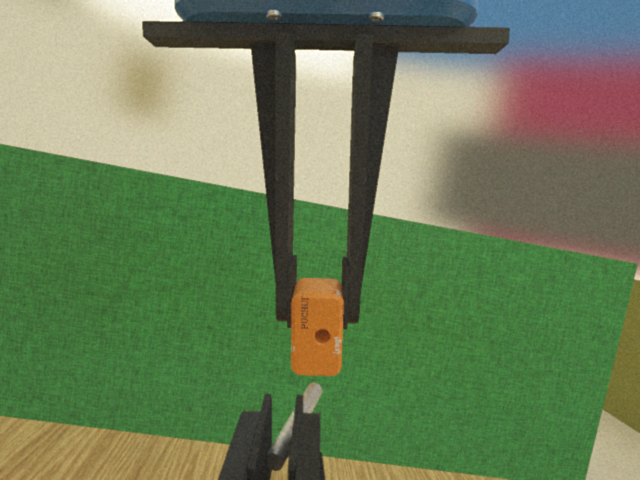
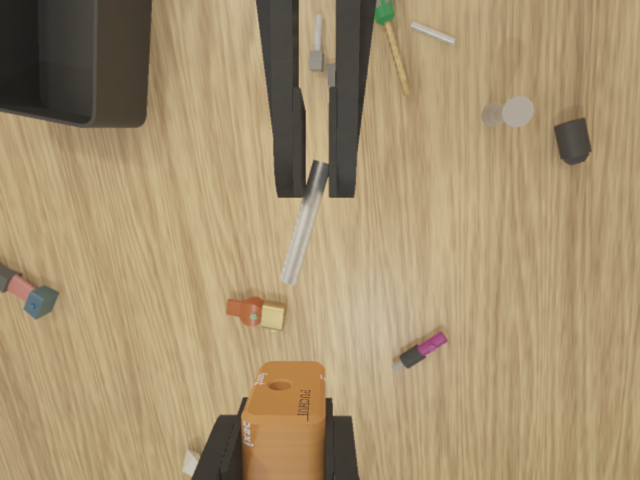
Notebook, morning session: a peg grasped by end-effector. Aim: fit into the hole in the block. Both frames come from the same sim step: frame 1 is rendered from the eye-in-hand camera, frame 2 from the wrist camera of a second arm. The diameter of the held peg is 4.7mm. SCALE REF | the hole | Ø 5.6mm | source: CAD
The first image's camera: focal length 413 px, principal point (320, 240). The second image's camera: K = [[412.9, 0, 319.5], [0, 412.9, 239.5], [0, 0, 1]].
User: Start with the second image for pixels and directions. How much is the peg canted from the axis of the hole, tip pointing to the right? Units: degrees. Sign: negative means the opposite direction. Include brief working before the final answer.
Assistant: Tip at (288, 281)
30 mm back along its center line: (320, 167)
If it were straight, that would be at (287, 162)
The difference has a component of 33.0 px to the right
At about 4.04 px/mm, that's 33.0 / 4.04 = 8.2 mm
Its tail end leans asin(8.2 / 30) = 16° that way, so its tip points to the left
So: -16

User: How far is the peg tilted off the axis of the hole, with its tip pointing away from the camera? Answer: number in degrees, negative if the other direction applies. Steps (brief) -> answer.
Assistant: If it were straight, the peg would be seen about 78° from end-on
It's seen about 76° from end-on
Its tail end leans 78 - 76 = 2° nearer to the camera, so its tip points further from the camera
So: 2

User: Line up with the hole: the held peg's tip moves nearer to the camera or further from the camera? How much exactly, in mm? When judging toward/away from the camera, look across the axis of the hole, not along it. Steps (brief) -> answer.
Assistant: The second image: tip at (288, 281), hole at (280, 384)
The first image: tip at (314, 389), hole at (322, 337)
Let g be the gap along the axis, d the offset away from the second image's camera, and s the offset to the right in the second image
s ≈ 2.3 mm
In the second image it looks 24.6 mm out along the axis: 0.91 g + 0.42 d = 24.6
In the first image it looks 15.6 mm out along the axis: 0.45 g + 0.89 d + 0.09 s = 15.6
Solving: g = 24.8 mm, d = 4.7 mm
So: 4.7 mm nearer

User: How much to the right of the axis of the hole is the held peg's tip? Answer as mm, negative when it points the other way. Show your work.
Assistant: Tip at (288, 281), hole at (280, 384)
Gap along the axis ≈ 25.0 mm
Pushed straight in, it lands at (289, 375)
Its miss has a component of 9.0 px to the right
Scale that way ≈ 3.93 px/mm
Offset = 9.0 / 3.93 = 2.3 mm
So: 2.3

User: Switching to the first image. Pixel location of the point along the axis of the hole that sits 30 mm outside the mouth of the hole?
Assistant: (321, 384)

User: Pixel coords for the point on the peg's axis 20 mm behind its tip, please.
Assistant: (291, 431)

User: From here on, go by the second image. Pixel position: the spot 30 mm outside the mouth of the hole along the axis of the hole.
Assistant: (279, 265)

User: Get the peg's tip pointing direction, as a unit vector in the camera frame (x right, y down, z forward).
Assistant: [-0.28, 0.95, 0.12]

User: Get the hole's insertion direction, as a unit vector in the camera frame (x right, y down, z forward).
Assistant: [0.00, 0.99, 0.10]

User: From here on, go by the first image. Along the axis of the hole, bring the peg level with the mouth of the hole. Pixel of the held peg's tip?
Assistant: (317, 349)

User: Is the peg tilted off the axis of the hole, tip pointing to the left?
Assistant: No

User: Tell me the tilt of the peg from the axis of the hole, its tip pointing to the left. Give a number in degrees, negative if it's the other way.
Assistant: -16
